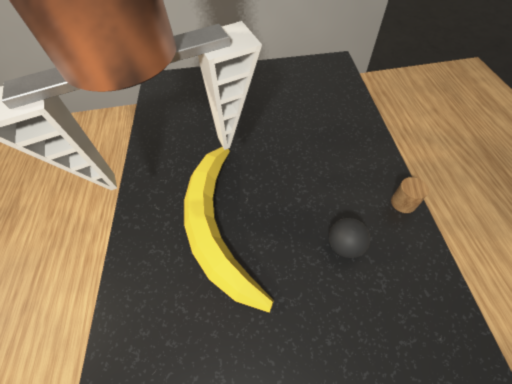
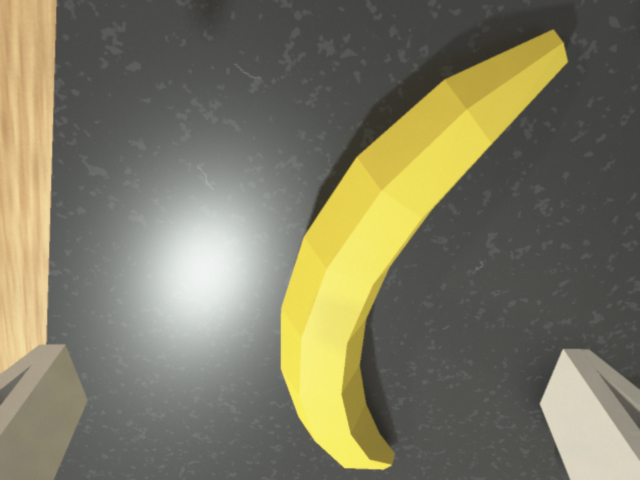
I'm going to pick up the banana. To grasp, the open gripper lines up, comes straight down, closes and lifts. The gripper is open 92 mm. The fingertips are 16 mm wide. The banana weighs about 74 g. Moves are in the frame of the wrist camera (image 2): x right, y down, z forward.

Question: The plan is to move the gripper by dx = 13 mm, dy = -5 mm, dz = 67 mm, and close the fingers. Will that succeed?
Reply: Yes.

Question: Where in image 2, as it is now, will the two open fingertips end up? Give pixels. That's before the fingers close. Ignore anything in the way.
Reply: [218, 303] and [491, 305]

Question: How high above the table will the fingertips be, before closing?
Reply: 8 mm

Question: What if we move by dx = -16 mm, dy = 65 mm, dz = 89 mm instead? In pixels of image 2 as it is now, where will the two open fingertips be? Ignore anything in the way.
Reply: [154, 476] and [394, 478]

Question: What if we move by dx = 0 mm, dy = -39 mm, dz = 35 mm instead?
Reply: [142, 189] and [486, 193]

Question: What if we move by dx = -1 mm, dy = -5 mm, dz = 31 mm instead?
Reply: [134, 320] and [488, 323]
